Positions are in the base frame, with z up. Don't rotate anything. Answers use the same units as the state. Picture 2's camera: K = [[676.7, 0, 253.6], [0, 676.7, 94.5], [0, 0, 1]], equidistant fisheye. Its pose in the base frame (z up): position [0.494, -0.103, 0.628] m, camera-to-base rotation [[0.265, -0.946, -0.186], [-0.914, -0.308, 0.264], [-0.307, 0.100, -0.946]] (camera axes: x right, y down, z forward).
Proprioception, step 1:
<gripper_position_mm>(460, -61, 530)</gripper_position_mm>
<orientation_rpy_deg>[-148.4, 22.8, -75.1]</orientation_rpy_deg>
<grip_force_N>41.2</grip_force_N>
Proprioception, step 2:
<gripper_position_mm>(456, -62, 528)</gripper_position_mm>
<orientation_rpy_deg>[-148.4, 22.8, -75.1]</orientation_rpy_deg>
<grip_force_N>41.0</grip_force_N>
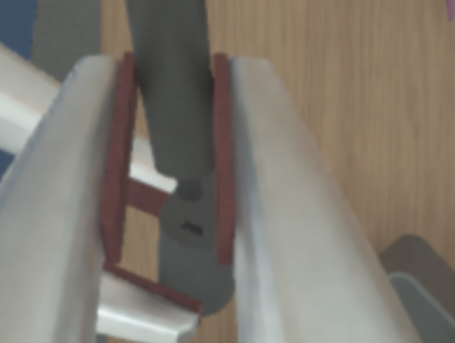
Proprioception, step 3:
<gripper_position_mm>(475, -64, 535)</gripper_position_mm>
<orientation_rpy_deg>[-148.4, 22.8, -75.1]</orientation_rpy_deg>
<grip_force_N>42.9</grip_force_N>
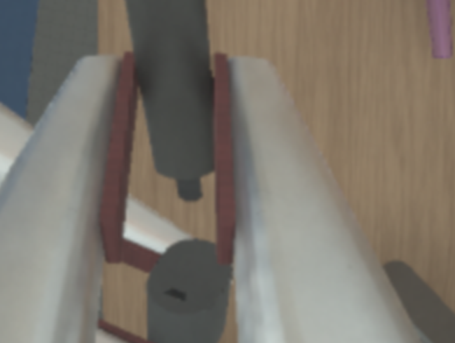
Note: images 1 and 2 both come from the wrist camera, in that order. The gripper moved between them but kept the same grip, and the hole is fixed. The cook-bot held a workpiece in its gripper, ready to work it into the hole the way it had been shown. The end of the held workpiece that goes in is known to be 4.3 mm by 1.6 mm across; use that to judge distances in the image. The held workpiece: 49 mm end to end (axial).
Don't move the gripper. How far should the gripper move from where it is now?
(0, 0, 0)
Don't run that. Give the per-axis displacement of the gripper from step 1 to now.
(15, -3, 5)
